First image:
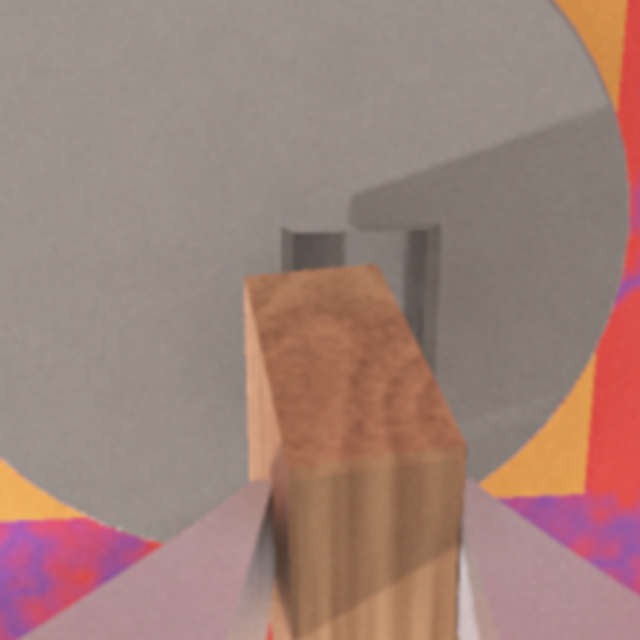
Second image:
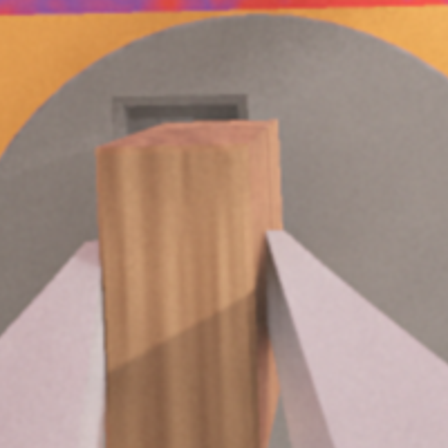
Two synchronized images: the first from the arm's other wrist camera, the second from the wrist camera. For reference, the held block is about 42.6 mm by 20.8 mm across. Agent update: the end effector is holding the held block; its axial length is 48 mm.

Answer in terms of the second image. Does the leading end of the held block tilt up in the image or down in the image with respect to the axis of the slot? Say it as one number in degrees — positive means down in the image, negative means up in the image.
1
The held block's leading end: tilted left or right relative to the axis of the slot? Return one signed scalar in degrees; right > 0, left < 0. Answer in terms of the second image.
7
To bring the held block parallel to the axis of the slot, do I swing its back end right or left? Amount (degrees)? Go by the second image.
right, 7°
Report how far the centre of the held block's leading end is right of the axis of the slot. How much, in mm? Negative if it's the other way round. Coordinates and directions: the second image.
8.8
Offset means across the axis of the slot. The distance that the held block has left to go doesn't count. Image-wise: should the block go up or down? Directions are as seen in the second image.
Up
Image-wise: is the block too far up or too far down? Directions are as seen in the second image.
Too far down
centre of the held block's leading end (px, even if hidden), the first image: (311, 387)
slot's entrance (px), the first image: (359, 356)
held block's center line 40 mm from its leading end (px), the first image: (364, 567)
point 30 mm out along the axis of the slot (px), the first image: (378, 464)
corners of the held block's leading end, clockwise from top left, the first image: (249, 278), (370, 267), (368, 486), (256, 502)
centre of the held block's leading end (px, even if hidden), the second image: (226, 238)
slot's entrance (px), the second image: (182, 219)
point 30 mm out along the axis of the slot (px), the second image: (169, 256)
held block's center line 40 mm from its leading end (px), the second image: (186, 294)
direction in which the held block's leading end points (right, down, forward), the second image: [0.14, 0.03, 0.99]
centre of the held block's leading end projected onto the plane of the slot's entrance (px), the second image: (227, 225)
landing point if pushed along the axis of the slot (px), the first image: (308, 351)
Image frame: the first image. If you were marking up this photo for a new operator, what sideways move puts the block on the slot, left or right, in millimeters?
Right, 8.5 mm
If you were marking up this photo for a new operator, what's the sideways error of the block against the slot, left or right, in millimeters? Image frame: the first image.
Left, 8.5 mm
